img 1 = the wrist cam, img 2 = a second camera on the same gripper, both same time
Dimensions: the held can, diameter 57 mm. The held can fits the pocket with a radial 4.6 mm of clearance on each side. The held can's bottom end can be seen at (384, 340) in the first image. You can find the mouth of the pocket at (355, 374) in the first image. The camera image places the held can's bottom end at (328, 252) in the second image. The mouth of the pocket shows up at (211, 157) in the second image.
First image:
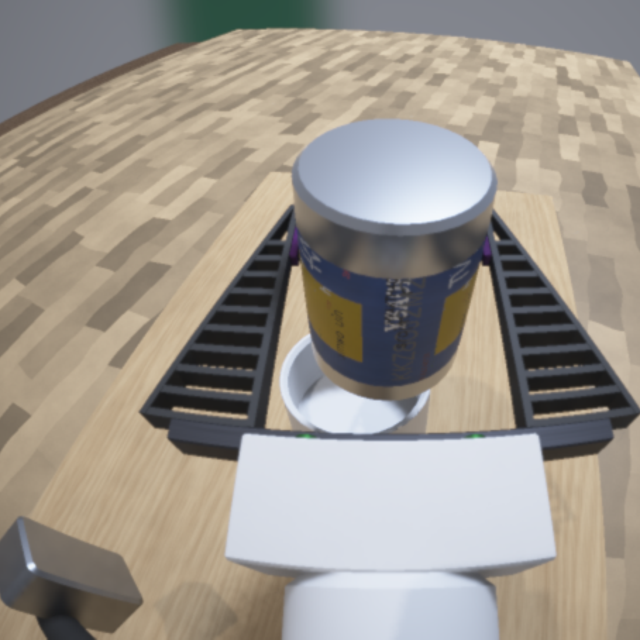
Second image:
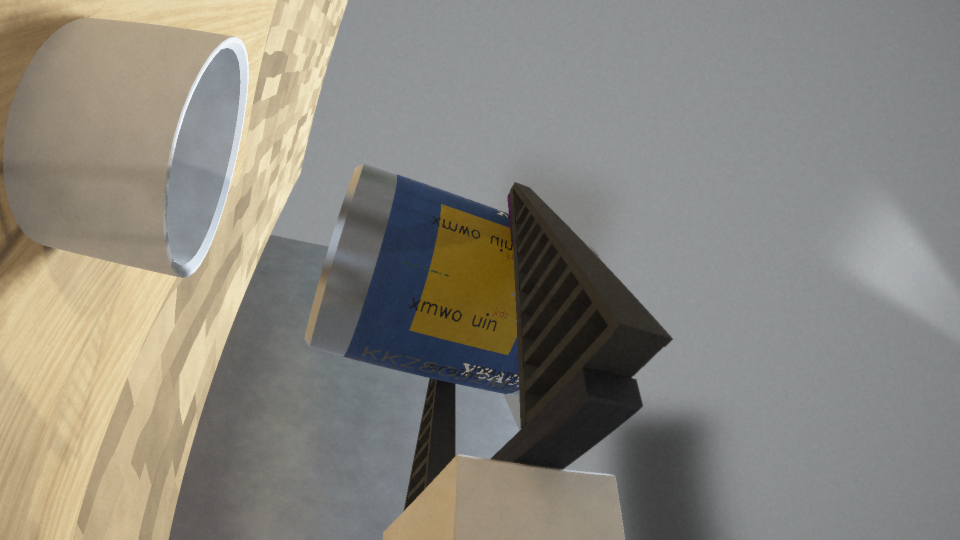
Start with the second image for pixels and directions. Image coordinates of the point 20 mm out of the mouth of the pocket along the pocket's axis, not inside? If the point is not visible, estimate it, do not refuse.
(272, 170)
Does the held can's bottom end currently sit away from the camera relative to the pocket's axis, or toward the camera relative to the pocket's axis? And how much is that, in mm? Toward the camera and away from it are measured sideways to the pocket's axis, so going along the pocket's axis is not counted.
toward, 3 mm
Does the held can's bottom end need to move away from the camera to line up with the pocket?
yes
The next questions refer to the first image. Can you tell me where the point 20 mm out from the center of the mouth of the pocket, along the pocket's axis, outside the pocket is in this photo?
(352, 347)
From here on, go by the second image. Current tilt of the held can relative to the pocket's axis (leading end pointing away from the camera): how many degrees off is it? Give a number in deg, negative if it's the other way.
3
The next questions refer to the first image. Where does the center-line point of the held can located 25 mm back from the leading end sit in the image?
(387, 298)
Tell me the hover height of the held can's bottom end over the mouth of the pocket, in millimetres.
42 mm
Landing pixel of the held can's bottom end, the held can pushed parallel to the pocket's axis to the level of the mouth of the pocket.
(385, 399)
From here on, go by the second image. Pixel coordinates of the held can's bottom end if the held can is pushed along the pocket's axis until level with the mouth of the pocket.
(195, 225)
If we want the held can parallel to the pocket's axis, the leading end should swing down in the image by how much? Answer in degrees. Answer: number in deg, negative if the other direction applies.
5
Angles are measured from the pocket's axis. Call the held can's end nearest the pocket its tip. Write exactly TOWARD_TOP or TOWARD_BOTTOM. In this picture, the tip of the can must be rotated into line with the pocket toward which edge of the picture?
TOWARD_BOTTOM
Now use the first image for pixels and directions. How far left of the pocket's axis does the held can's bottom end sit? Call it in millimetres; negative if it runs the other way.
-14
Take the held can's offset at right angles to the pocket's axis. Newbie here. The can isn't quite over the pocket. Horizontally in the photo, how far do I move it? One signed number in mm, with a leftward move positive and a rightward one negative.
+14 mm
